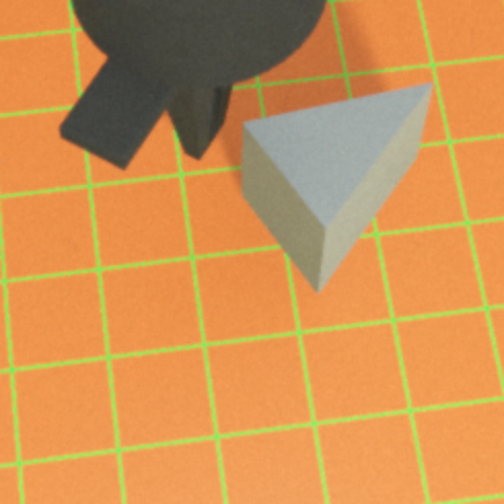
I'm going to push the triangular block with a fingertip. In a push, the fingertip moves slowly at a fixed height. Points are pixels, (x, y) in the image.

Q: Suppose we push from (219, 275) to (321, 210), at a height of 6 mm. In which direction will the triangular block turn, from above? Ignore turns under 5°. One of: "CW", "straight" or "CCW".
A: straight
